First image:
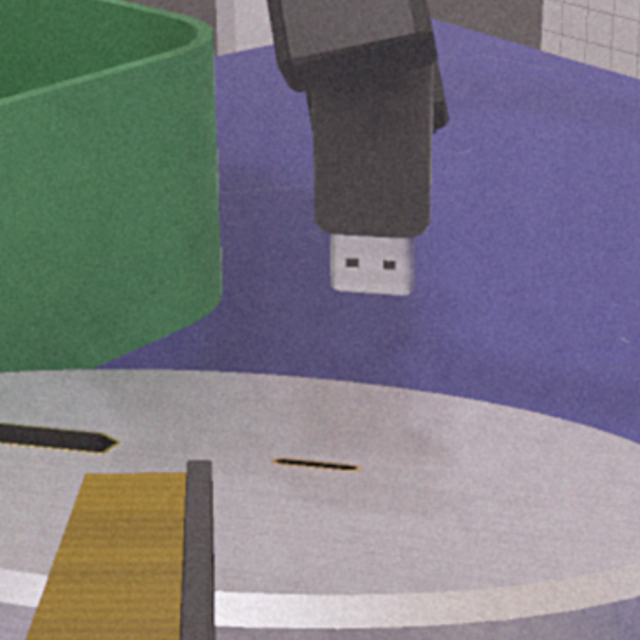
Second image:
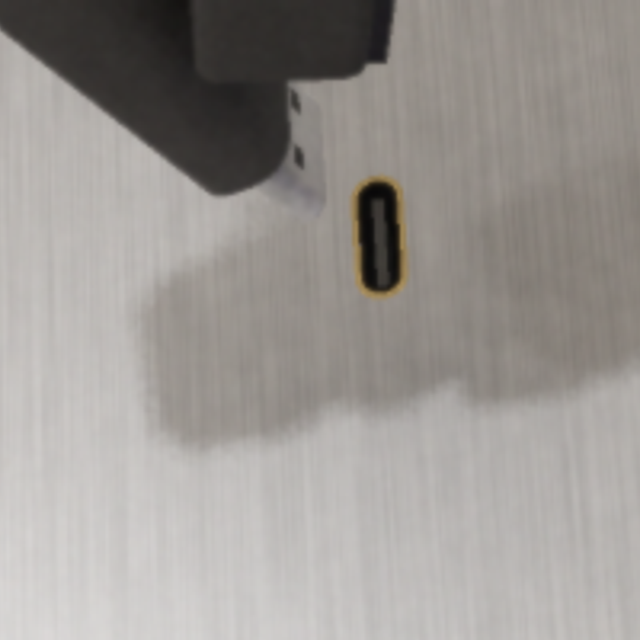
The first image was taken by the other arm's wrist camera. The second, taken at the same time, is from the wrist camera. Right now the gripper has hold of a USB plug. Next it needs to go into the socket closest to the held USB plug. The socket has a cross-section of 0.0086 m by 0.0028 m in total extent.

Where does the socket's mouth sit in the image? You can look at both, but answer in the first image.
(316, 464)
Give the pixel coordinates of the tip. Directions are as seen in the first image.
(372, 288)
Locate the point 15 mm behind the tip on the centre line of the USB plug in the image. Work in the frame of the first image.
(372, 148)
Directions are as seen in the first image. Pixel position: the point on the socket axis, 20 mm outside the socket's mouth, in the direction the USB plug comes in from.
(325, 270)
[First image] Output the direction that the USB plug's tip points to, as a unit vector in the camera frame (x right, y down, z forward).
[0.05, 0.92, 0.38]
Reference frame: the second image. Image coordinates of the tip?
(307, 161)
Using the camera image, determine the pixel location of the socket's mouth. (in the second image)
(379, 237)
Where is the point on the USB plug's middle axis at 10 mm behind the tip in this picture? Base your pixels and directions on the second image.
(215, 82)
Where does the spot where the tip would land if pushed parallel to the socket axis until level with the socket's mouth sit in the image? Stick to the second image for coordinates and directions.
(347, 309)
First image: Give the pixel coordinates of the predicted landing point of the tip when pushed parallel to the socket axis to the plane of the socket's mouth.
(363, 475)
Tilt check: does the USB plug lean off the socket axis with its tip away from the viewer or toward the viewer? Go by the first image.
away
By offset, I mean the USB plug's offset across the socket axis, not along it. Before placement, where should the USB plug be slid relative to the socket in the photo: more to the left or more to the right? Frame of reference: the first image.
It should be slid more to the left.
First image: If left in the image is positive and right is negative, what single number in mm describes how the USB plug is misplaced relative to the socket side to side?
-4.8 mm
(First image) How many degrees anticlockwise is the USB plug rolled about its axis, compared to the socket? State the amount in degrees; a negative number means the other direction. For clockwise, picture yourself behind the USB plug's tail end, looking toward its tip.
1
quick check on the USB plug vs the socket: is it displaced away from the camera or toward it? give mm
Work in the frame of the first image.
toward the camera, 3.1 mm
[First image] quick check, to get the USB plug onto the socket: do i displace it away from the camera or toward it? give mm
away from the camera, 3.1 mm
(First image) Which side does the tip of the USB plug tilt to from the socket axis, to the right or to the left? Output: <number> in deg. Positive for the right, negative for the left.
3
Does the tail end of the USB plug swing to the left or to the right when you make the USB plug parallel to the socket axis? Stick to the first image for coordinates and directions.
right
